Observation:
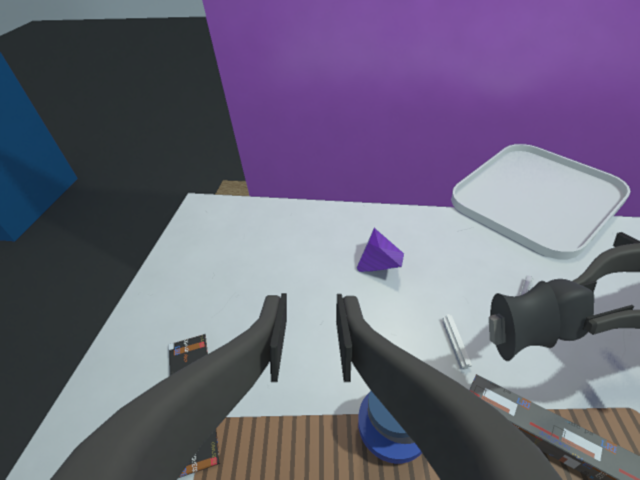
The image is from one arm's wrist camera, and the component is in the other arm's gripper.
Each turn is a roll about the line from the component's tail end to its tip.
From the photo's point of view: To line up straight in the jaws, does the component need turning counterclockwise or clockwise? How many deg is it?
Clockwise, 12.5°
